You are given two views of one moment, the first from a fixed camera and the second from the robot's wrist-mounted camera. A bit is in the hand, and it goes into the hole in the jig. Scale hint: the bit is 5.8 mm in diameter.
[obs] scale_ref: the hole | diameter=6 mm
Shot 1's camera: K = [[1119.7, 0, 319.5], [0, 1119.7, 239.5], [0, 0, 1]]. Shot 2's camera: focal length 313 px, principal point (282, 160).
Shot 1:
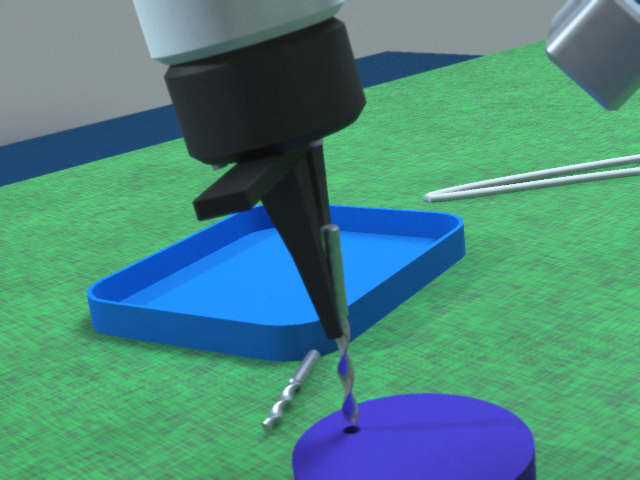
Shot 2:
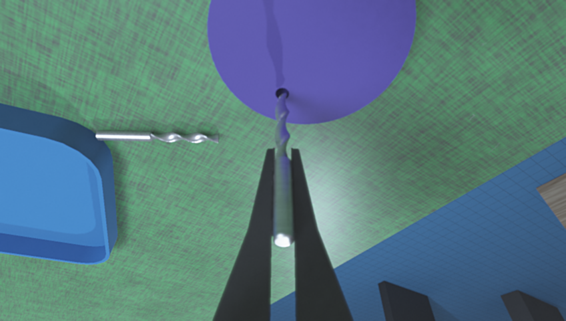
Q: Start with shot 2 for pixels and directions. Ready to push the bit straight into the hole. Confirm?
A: Yes. It's lined up and straight, so push it straight in.
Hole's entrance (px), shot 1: (351, 429)
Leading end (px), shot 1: (351, 420)
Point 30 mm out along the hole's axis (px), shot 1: (342, 346)
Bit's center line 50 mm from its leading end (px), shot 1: (335, 279)
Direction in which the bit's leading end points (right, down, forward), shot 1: [0.11, 0.95, 0.31]
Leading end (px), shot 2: (282, 98)
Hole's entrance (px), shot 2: (282, 93)
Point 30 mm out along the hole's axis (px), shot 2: (282, 140)
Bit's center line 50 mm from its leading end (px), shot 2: (283, 191)
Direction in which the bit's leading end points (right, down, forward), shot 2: [-0.01, -0.71, 0.70]
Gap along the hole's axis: 3.4 mm
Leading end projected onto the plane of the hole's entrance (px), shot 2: (282, 93)
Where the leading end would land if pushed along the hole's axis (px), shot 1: (352, 429)

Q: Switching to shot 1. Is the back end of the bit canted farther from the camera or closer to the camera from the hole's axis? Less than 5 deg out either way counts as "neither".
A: neither
